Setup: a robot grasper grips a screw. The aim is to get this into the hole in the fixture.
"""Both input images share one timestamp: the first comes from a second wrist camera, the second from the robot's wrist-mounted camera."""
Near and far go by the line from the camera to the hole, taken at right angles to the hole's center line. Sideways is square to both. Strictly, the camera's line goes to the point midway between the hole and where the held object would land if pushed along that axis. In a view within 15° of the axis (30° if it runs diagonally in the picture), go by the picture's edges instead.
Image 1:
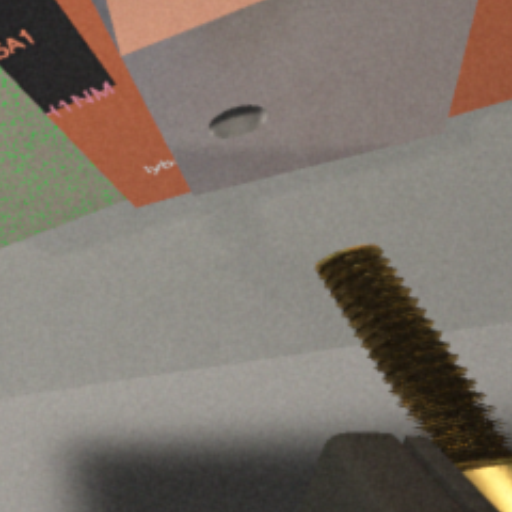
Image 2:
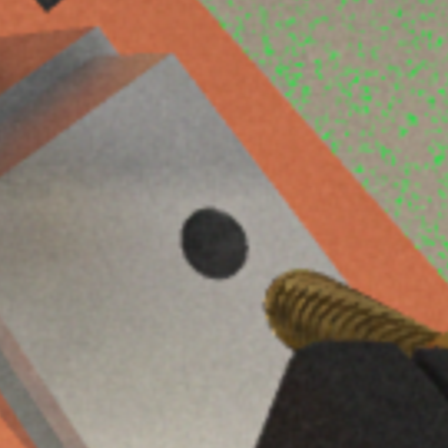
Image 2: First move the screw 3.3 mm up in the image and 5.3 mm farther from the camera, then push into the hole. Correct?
Not yet. Swing the screw's tail end 6° up in the image and 6° farther from the camera, pivoting on its tip. Then make that move, and guide it straight in.
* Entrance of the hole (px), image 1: (237, 122)
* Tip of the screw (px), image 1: (345, 257)
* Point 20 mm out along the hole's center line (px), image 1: (284, 238)
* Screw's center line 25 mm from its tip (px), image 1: (498, 488)
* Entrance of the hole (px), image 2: (214, 243)
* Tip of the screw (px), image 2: (305, 310)
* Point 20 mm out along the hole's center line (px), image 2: (339, 287)
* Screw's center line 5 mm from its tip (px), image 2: (340, 330)
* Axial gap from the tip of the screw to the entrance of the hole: 23.2 mm
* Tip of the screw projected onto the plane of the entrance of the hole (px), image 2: (167, 254)
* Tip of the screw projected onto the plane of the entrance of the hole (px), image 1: (279, 117)
